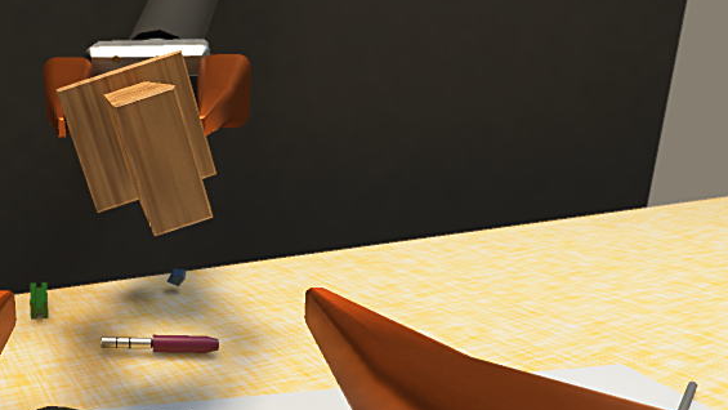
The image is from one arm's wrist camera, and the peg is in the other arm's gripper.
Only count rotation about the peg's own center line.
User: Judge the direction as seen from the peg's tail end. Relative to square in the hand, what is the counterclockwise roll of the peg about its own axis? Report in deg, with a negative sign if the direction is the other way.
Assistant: -16

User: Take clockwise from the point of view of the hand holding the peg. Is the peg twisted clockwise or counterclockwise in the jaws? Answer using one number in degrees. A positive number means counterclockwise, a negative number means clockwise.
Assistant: -16

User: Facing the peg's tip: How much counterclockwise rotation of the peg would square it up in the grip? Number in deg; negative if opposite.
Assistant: -16

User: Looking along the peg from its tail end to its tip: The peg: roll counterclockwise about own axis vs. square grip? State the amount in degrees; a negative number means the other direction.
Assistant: -16
